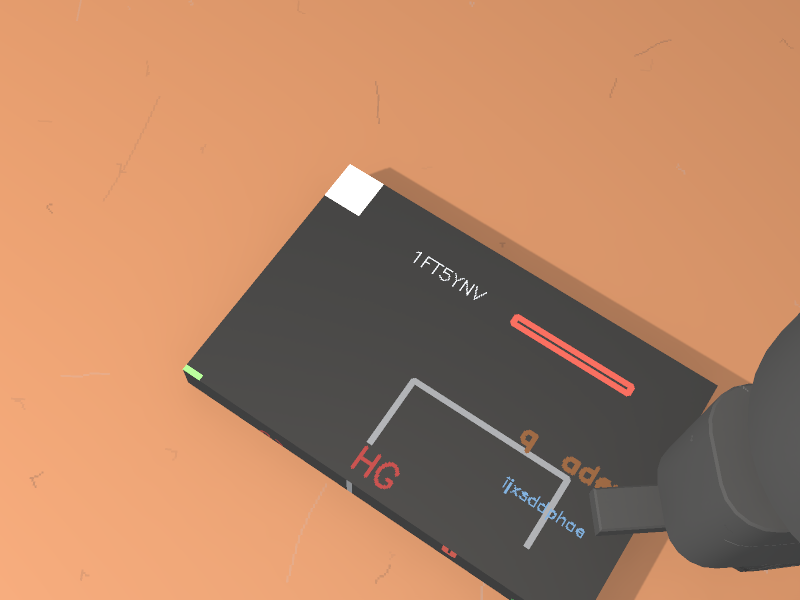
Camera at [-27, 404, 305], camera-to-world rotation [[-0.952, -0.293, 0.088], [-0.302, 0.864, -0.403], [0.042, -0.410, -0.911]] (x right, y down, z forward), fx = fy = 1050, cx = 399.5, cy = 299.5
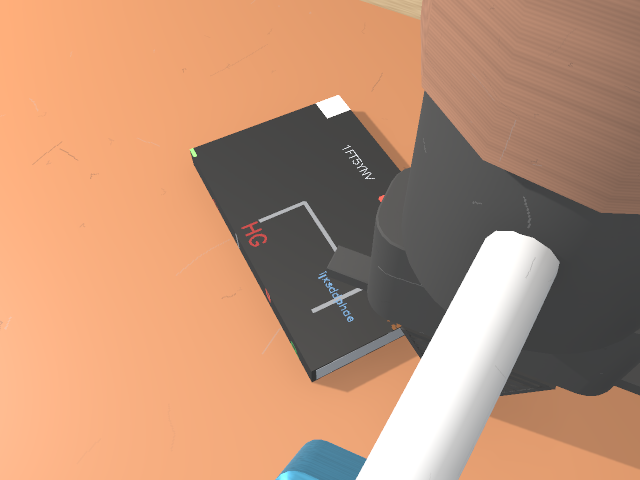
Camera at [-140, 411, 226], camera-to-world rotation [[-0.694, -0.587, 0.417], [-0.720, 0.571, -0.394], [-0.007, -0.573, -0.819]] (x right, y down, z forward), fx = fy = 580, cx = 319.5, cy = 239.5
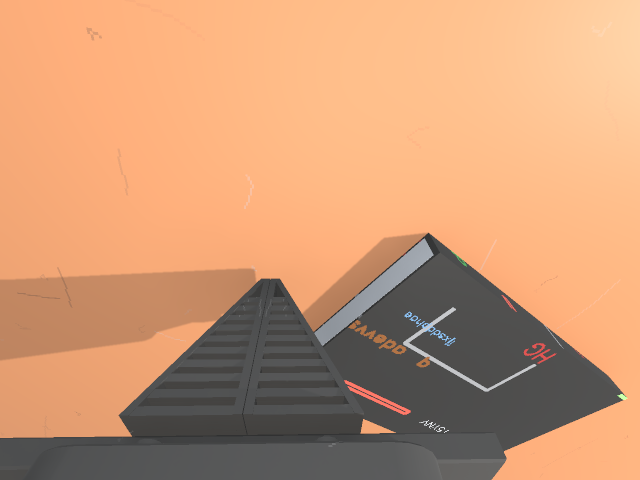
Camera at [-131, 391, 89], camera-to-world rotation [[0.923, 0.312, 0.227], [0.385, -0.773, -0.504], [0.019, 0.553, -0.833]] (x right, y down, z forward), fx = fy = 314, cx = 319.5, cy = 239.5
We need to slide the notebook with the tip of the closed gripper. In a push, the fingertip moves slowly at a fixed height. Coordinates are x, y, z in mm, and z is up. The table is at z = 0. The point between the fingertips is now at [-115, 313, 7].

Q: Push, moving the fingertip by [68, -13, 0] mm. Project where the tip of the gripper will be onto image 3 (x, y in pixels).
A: [415, 361]

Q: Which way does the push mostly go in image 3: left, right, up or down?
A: right

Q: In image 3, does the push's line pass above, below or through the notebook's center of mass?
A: Through it

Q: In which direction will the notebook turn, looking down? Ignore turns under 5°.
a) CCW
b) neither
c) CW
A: b
